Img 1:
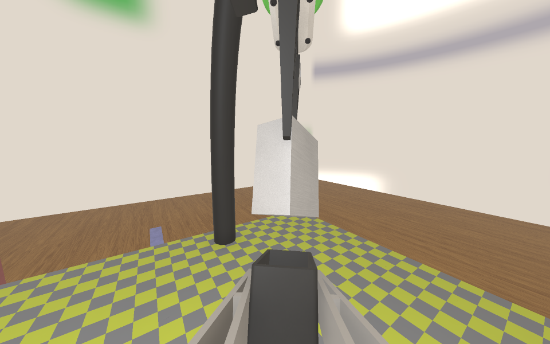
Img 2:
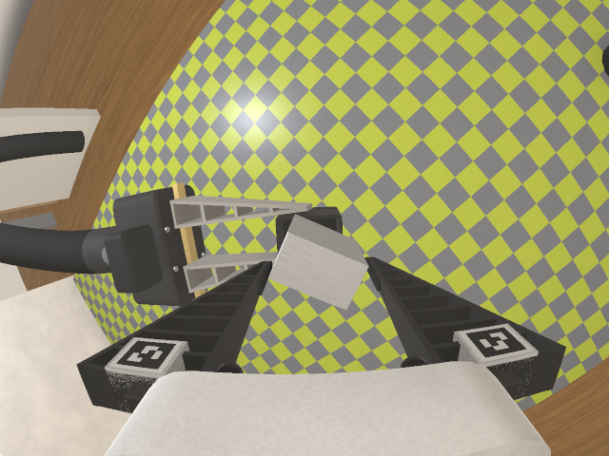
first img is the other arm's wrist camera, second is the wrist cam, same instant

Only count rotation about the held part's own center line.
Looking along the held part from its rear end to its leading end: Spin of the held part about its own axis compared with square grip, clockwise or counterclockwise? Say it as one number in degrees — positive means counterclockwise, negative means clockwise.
-26

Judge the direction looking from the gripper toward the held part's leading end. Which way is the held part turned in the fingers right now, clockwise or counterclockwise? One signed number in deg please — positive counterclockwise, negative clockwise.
-26

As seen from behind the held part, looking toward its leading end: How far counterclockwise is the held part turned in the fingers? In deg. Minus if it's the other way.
-26

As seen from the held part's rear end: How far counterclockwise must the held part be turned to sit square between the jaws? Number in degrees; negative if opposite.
+26
